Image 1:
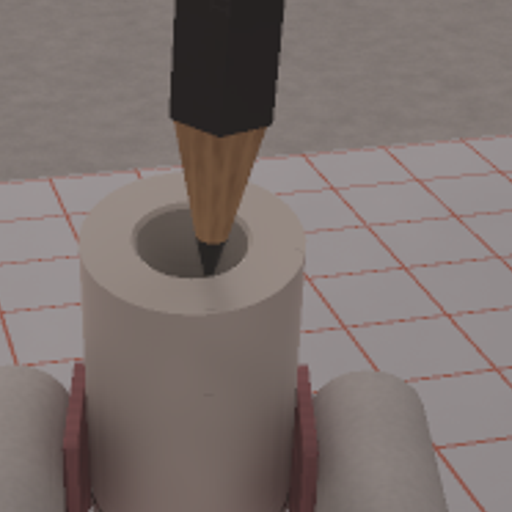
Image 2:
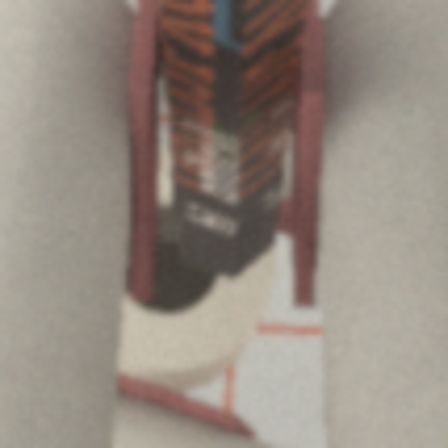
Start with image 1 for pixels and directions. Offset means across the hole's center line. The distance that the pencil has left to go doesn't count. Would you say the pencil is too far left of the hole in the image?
No
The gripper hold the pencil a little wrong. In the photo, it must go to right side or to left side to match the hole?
Left side
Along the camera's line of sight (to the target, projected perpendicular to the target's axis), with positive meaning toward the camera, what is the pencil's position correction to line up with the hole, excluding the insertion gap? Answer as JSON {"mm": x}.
{"mm": -5.1}
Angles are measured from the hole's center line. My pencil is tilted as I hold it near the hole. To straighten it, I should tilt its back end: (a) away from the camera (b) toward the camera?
b
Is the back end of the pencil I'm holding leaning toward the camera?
No.
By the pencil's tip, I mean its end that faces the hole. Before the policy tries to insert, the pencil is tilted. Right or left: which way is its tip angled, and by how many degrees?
Left, 3 degrees
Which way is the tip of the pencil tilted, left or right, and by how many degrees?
Left, 3 degrees
